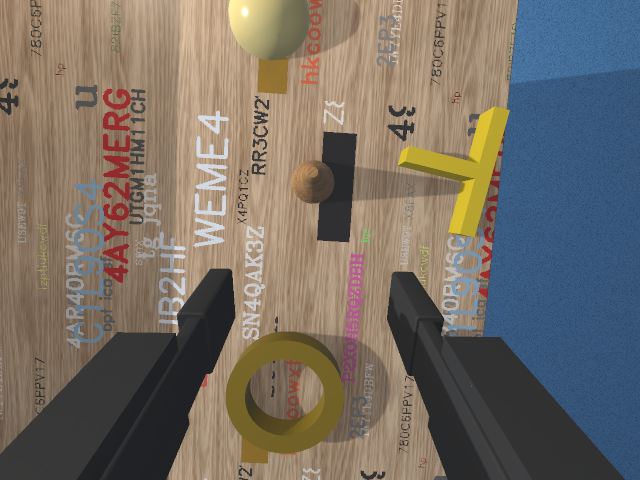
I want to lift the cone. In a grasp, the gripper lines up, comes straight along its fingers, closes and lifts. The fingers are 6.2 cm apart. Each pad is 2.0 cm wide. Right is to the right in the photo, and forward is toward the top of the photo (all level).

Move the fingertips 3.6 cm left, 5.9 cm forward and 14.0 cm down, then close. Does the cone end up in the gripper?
No.

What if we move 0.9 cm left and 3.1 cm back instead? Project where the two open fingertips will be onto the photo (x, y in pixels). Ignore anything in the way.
(214, 368) and (366, 369)

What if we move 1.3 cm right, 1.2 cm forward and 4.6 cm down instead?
(279, 250) and (393, 252)

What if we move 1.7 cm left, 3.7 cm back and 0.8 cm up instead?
(186, 394) and (348, 396)

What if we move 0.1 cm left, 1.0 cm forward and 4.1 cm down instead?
(252, 256) and (369, 258)
